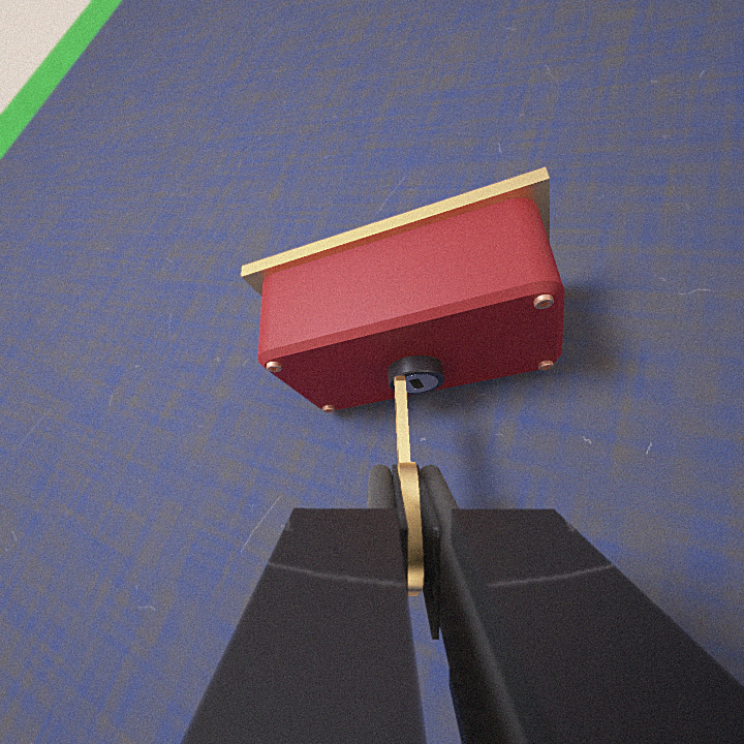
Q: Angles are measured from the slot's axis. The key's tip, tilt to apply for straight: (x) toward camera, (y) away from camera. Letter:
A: x

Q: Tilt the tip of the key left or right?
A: Left

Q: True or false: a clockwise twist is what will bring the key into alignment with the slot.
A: False

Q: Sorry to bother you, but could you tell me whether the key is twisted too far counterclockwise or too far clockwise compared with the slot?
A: Clockwise

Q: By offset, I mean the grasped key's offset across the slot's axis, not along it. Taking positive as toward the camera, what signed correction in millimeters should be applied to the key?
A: -11.3 mm

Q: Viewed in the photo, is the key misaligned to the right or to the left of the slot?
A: Left

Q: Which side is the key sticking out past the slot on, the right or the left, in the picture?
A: left
